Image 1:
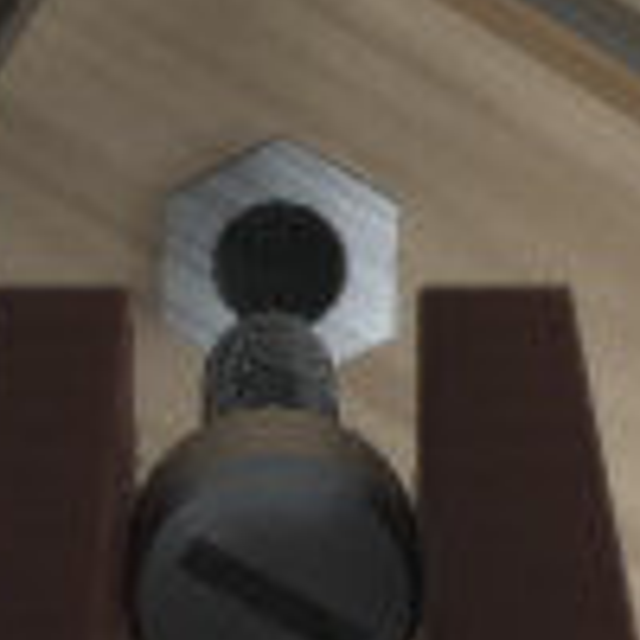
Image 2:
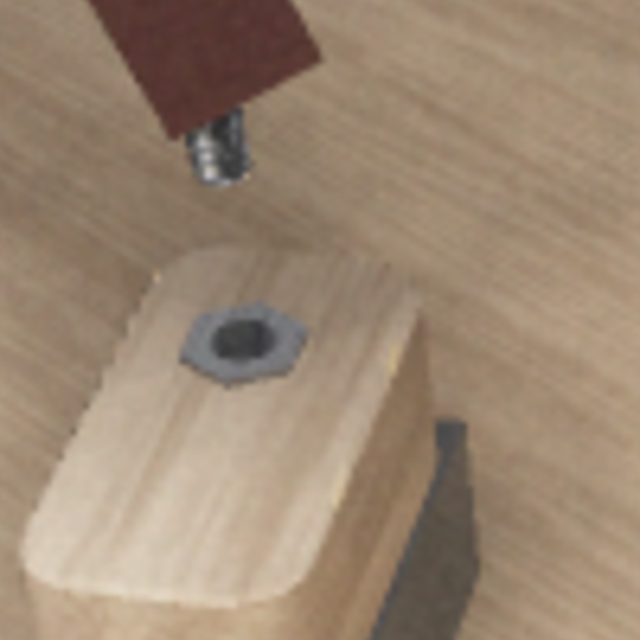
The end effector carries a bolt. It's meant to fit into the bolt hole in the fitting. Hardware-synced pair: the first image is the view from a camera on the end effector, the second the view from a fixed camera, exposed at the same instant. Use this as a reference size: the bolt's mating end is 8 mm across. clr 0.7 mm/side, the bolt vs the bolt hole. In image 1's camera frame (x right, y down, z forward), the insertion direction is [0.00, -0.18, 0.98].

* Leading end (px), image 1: (269, 372)
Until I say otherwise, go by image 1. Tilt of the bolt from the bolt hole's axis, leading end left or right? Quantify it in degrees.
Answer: 1° left
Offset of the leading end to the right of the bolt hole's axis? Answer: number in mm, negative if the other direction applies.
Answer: -0.3
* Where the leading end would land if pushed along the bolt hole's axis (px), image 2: (244, 338)
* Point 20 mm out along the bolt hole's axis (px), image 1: (275, 343)
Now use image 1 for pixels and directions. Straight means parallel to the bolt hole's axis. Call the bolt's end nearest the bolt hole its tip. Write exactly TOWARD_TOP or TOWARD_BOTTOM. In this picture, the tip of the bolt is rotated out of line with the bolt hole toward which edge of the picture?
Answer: TOWARD_TOP
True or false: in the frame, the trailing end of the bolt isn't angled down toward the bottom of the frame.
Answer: False
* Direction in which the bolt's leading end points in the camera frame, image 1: [-0.02, -0.23, 0.97]
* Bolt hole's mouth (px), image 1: (279, 266)
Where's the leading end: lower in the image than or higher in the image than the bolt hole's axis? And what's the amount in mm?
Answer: 0.3 mm higher
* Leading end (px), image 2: (222, 170)
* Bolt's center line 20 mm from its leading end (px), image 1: (271, 490)
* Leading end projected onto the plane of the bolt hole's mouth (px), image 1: (275, 263)
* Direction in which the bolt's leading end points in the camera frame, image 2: [0.03, 0.72, 0.69]
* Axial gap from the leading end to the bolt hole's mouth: 27.7 mm
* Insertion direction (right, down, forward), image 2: [-0.01, 0.75, 0.66]
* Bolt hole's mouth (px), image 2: (243, 340)
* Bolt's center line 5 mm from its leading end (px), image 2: (216, 140)
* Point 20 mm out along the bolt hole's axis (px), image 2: (227, 220)
